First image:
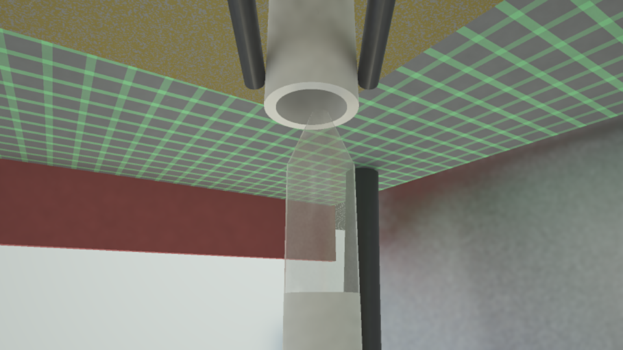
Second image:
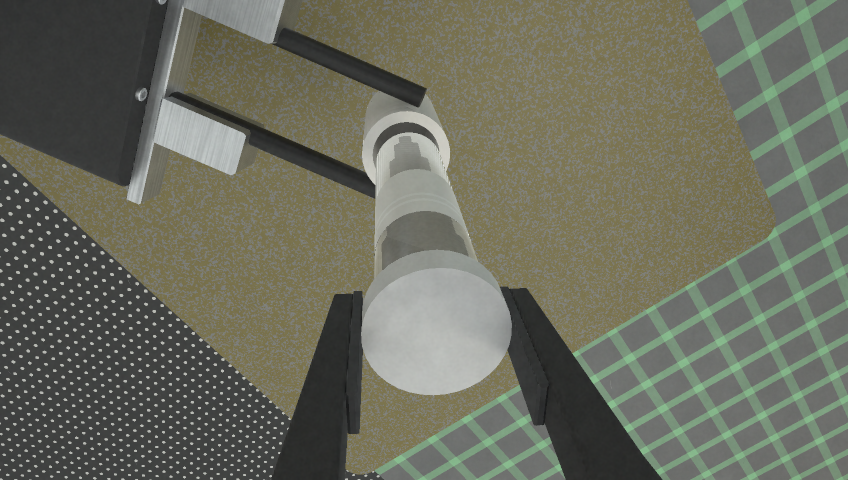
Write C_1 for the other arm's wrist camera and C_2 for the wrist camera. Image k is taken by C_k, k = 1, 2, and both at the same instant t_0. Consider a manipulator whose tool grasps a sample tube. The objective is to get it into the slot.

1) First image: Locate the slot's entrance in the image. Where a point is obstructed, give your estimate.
(311, 108)

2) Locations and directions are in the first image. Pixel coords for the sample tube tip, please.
(320, 113)

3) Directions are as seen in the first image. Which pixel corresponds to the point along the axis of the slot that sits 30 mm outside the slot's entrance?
(311, 197)

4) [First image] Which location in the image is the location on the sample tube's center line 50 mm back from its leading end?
(321, 273)

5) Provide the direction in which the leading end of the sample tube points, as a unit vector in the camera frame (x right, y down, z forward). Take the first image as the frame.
[0.00, -0.94, 0.33]

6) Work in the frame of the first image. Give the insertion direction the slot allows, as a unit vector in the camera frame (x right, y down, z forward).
[0.00, -0.94, 0.33]

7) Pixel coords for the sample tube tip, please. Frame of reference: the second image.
(406, 148)

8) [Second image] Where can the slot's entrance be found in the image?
(406, 155)

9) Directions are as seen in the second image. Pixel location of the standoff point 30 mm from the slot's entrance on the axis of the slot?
(410, 183)

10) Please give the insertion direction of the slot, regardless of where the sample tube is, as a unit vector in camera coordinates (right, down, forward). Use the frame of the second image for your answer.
[-0.07, -0.42, 0.91]

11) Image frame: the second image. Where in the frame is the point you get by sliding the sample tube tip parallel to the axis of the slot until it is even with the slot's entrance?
(405, 146)

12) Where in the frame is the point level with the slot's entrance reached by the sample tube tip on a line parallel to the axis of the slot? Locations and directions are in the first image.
(320, 106)

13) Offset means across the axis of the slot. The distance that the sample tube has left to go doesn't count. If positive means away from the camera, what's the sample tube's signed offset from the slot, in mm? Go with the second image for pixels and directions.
-3.0 mm

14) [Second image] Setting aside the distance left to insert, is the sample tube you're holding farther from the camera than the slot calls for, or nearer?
Nearer
